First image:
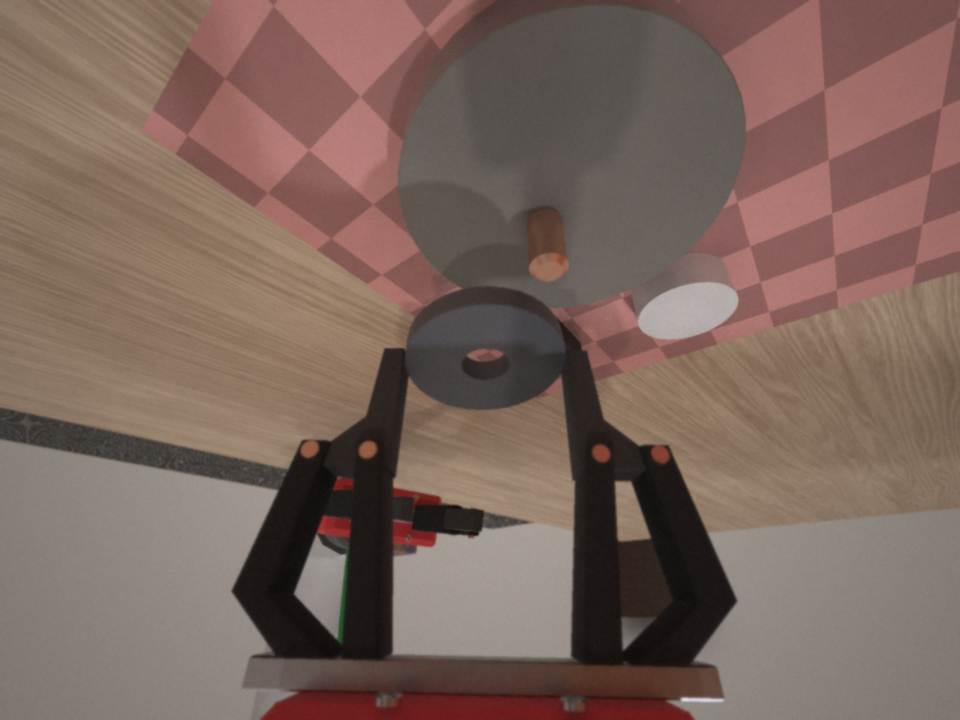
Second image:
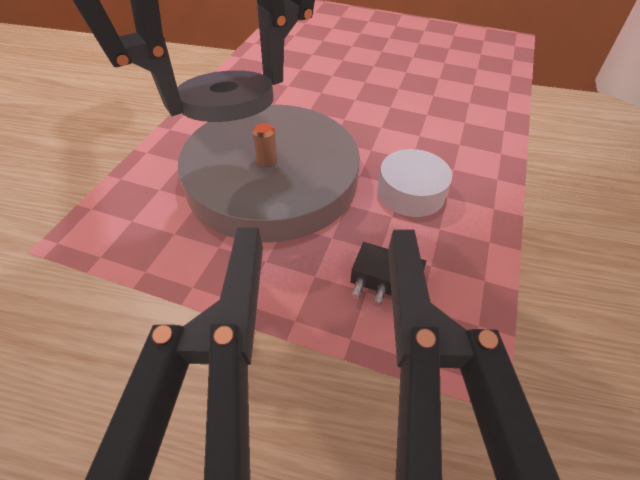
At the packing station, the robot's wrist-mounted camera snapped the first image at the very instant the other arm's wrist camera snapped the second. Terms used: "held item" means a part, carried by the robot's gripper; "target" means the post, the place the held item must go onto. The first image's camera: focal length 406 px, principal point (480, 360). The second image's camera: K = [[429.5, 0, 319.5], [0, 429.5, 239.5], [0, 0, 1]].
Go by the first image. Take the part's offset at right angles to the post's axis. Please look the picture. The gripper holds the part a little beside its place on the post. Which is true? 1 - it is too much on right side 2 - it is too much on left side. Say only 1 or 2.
2
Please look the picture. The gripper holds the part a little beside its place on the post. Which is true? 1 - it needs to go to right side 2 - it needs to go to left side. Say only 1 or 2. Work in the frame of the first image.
1
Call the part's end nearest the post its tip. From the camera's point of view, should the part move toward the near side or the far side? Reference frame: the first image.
Toward the near side.
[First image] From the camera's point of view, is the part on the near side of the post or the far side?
The far side.
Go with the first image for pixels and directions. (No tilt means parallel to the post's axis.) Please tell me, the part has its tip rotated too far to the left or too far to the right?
Too far to the left.
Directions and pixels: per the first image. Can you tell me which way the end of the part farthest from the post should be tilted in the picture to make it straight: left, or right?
Left
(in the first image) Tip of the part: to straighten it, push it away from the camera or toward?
Toward
